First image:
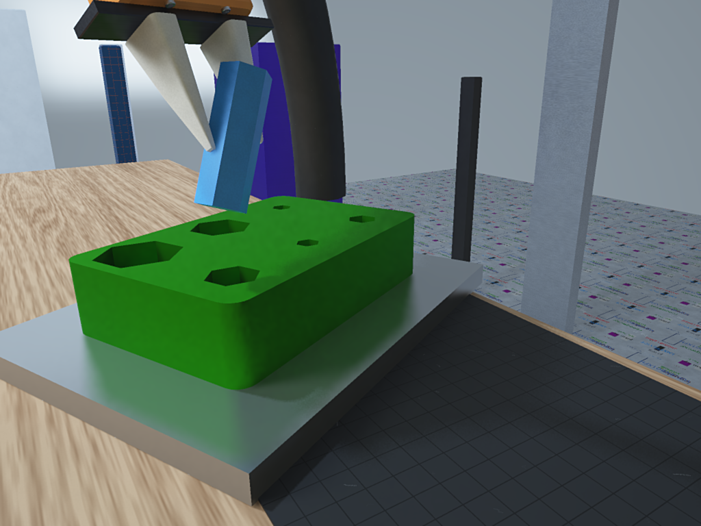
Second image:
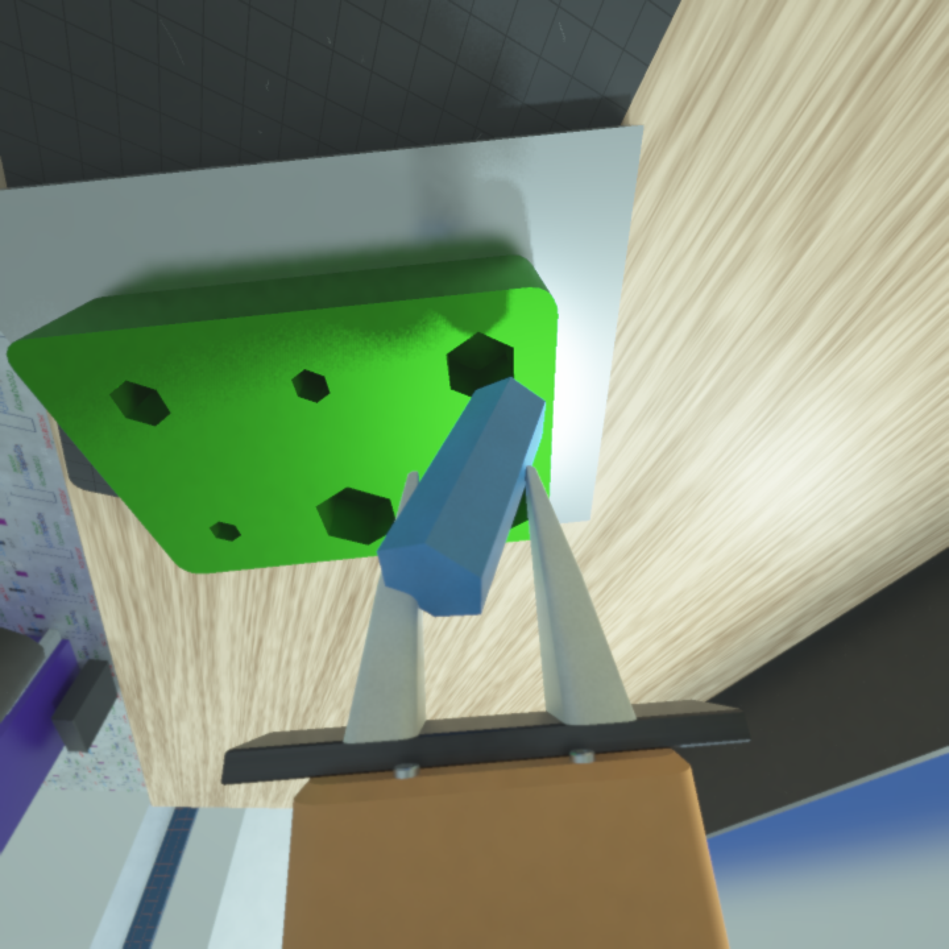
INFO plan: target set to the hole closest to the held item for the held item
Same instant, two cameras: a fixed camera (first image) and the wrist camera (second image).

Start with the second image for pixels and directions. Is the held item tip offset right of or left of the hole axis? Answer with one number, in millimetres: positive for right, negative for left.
7
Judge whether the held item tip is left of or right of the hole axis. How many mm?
right, 7 mm
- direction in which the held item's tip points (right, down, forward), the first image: [-0.19, 0.98, 0.02]
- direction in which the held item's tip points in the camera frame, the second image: [0.30, -0.63, 0.72]
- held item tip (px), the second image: [509, 413]
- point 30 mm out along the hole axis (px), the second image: [487, 407]
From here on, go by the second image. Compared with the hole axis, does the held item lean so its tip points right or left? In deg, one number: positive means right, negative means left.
21
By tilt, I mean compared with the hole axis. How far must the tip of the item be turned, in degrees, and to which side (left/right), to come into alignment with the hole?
21 degrees, left
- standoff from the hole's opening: 39 mm
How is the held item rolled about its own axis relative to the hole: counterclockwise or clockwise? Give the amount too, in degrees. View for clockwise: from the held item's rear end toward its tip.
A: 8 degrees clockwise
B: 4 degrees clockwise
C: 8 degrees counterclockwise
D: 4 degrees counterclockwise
B
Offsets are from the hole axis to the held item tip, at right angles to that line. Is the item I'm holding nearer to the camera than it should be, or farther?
It's nearer than it should be.
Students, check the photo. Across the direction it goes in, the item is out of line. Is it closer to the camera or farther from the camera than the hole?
Closer
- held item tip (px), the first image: [220, 208]
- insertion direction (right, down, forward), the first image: [0.01, 0.94, 0.33]
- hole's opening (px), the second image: [481, 368]
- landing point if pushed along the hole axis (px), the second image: [496, 361]
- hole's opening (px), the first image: [232, 275]
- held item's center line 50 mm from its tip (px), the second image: [460, 517]
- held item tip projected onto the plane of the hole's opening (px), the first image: [227, 280]
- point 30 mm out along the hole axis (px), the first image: [227, 221]
